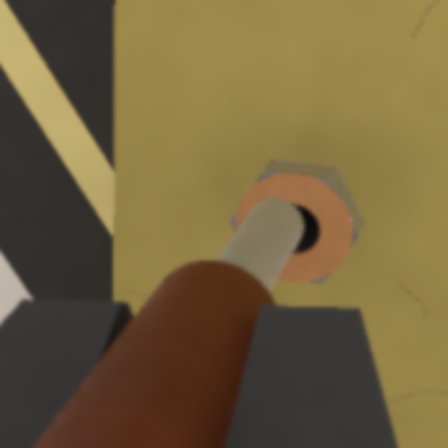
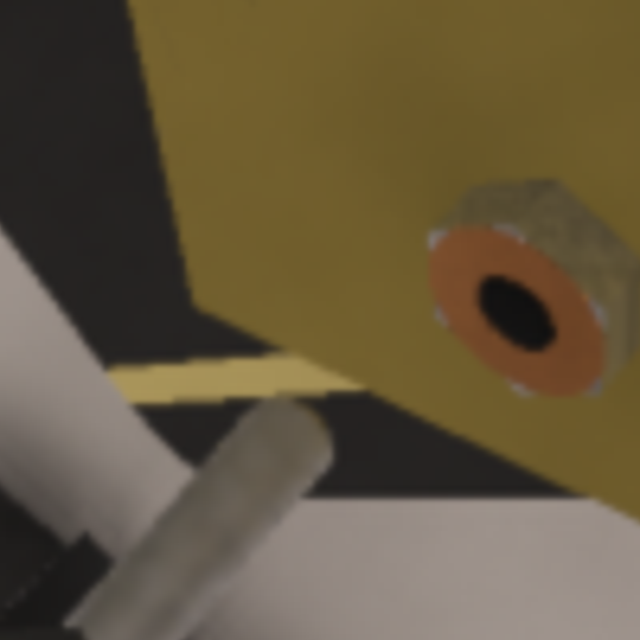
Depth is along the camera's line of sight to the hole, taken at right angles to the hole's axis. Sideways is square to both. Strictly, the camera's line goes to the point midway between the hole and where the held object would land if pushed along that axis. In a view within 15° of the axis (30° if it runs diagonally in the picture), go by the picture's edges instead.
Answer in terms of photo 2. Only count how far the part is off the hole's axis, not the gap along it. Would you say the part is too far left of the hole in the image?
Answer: Yes
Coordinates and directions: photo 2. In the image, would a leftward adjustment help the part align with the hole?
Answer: No
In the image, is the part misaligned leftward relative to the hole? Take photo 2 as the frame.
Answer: Yes
